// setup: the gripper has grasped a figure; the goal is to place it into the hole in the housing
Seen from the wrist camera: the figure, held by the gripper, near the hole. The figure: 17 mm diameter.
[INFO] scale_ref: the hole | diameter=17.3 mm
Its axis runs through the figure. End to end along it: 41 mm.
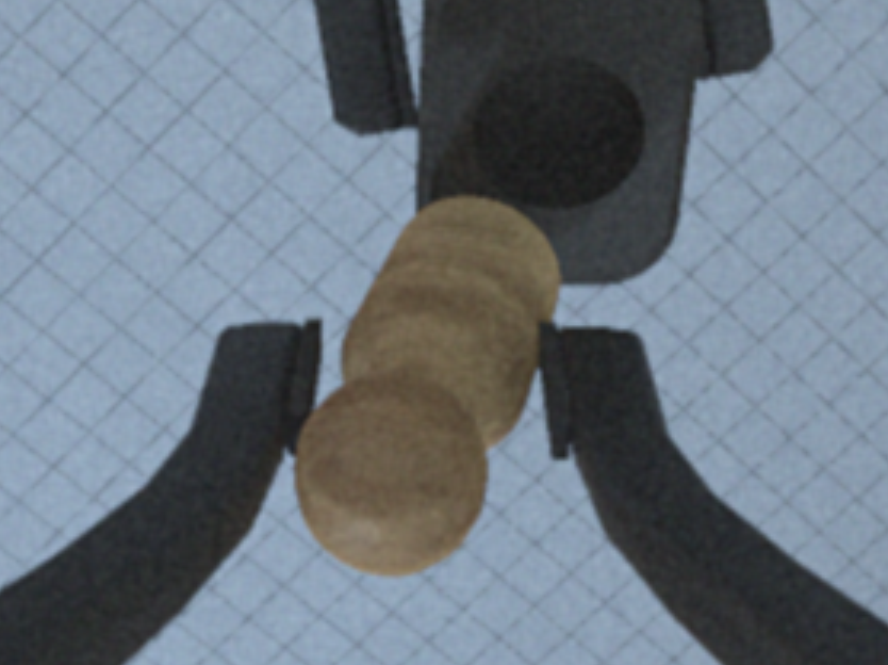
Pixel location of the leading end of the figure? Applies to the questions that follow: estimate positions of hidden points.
(475, 273)
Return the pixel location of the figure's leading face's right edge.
(555, 275)
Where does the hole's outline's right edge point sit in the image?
(645, 127)
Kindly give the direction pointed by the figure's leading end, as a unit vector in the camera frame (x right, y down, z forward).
[0.23, -0.27, 0.93]
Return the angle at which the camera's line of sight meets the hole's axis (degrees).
30°
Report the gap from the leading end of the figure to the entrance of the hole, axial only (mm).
6 mm
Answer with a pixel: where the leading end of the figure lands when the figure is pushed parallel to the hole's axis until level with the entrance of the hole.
(474, 238)
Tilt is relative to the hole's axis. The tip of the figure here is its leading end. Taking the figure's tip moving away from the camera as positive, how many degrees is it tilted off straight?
8°
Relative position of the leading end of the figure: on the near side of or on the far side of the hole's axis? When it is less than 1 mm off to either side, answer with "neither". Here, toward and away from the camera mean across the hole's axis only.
far side
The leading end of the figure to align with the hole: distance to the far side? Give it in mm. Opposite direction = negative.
-11
